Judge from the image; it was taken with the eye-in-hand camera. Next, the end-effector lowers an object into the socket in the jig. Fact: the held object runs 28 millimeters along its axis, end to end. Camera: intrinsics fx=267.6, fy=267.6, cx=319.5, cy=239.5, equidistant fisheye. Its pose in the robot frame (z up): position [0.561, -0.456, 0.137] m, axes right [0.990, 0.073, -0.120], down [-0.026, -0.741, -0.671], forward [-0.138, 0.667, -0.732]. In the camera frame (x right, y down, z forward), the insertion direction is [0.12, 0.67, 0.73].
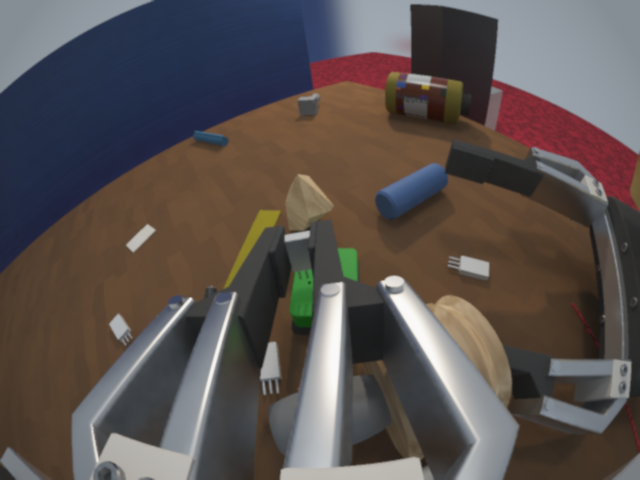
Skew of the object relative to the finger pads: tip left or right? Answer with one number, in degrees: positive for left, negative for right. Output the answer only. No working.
0

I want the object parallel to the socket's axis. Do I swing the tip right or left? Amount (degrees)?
right, 1°

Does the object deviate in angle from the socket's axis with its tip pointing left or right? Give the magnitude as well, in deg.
left, 1°

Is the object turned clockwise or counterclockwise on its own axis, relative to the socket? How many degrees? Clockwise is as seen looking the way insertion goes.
counterclockwise, 12°

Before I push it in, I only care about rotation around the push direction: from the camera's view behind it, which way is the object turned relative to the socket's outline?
Counterclockwise

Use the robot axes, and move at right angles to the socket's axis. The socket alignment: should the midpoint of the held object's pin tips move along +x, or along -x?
+x

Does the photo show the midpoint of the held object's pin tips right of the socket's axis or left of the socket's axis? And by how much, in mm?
left, 3.4 mm

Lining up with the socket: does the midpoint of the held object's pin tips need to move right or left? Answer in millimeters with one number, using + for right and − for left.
3.4

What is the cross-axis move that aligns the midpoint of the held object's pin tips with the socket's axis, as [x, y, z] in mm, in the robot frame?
[3.1, 1.5, 0.0]

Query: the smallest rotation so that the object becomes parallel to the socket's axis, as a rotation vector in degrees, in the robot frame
[4, 0, 0]

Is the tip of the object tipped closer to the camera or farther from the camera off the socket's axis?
closer

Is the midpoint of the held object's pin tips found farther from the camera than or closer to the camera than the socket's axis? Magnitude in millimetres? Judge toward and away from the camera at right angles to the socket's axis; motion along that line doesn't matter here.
closer, 0.5 mm

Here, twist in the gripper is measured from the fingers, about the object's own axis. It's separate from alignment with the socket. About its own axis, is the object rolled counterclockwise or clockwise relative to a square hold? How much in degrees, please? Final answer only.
counterclockwise, 5°

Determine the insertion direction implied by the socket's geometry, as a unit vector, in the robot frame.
[0.00, 0.00, -1.00]
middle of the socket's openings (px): [315, 282]
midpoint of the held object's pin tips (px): [307, 277]
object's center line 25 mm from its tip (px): [298, 241]
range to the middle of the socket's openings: 13.9 cm
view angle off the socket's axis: 34°
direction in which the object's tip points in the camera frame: [0.12, 0.72, 0.68]
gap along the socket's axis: 7.1 mm
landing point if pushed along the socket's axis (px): [309, 285]
